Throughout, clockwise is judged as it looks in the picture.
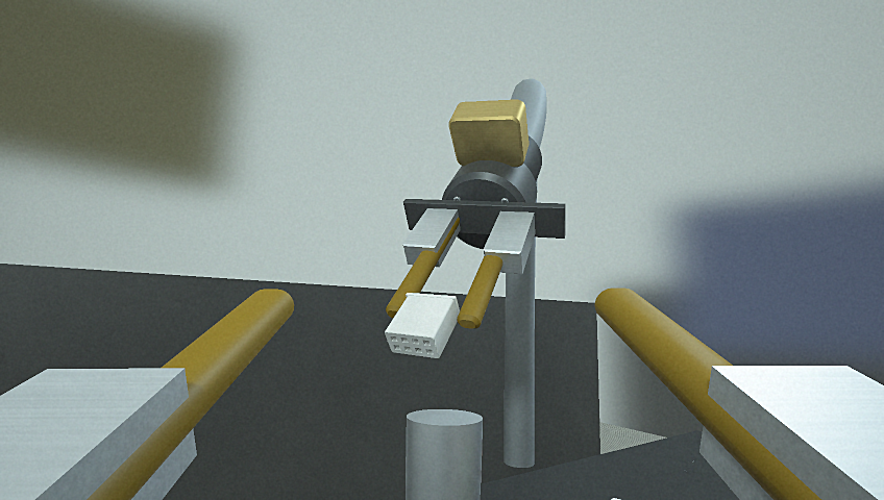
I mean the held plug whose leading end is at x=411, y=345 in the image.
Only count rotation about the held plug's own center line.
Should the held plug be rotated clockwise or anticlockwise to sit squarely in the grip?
Clockwise
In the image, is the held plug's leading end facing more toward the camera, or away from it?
Toward
